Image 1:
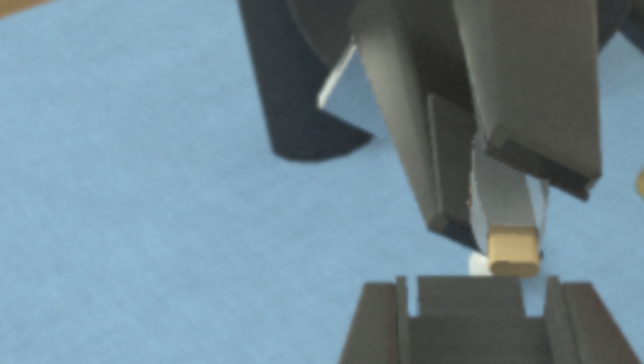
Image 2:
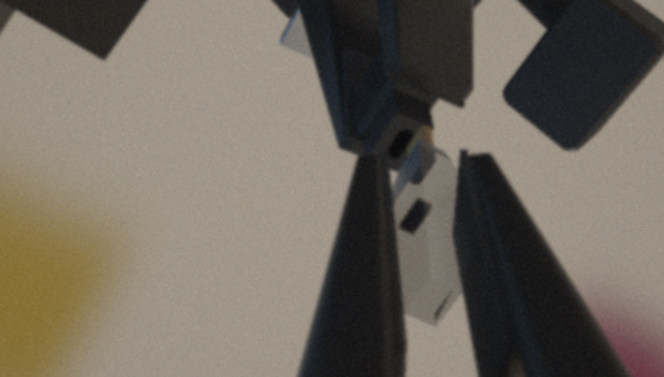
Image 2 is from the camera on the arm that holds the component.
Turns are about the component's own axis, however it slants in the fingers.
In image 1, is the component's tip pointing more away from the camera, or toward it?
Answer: toward

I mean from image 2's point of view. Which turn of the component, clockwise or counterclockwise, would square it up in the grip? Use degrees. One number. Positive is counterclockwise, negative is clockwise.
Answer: +28.6

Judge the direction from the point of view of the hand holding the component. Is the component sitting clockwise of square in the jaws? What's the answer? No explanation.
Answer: yes

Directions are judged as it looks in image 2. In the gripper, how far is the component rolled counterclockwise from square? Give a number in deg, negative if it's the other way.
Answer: -28.6
